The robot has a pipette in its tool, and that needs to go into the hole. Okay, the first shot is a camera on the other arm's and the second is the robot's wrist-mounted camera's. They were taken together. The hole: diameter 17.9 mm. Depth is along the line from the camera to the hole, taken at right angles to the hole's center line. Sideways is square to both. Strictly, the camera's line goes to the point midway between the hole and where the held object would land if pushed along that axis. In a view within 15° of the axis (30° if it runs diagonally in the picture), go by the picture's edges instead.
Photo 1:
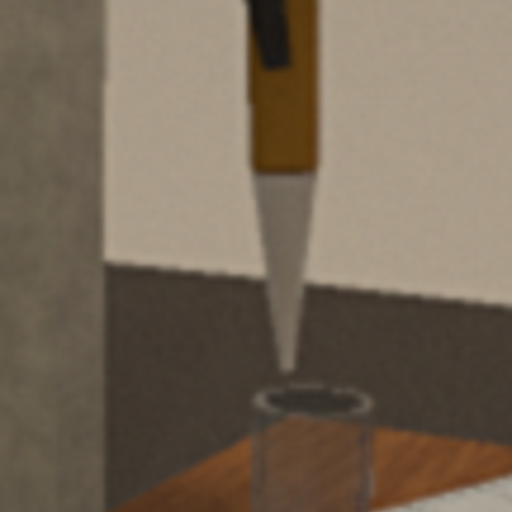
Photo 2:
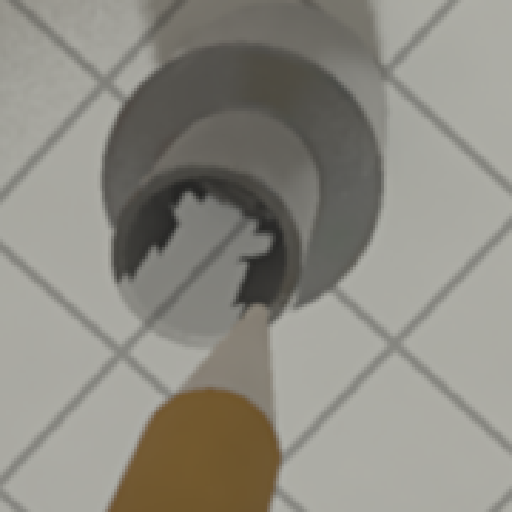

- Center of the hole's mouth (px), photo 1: (313, 400)
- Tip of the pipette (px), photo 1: (286, 369)
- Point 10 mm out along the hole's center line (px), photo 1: (315, 344)
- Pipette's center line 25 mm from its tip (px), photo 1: (284, 222)
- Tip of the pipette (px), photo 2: (258, 314)
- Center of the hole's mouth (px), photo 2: (205, 256)
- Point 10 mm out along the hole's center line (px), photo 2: (193, 282)
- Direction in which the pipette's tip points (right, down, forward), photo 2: [0.02, -0.17, 0.99]
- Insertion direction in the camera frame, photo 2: [0.00, -0.13, 0.99]
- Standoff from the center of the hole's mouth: 7 mm
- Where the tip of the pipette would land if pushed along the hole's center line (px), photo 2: (263, 296)
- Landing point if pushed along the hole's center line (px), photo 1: (285, 408)
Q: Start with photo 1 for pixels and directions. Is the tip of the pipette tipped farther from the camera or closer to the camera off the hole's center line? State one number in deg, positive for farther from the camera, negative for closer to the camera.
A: -1
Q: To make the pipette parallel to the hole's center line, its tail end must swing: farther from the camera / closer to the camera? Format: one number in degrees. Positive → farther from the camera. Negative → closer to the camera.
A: -1
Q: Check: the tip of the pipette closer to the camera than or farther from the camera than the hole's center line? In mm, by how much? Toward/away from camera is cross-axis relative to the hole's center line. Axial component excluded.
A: 6 mm closer
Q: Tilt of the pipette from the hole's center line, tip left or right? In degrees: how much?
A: 2° right
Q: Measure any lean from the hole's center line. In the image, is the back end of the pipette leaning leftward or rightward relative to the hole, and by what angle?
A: Leftward, 2°
